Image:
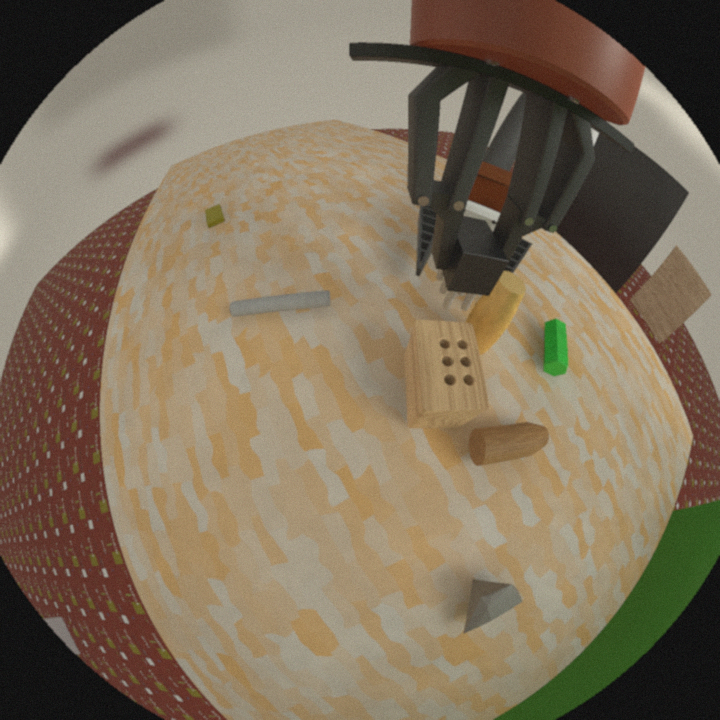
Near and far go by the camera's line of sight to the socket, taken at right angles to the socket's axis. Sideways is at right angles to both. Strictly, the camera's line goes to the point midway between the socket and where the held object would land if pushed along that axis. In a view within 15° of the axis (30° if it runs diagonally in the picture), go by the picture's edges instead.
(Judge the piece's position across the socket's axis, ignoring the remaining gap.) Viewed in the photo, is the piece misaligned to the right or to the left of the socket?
Left

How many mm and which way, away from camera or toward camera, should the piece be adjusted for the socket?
32.6 mm toward the camera.

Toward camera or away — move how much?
32.6 mm toward the camera.

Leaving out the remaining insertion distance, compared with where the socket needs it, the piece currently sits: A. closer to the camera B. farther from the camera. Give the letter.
B
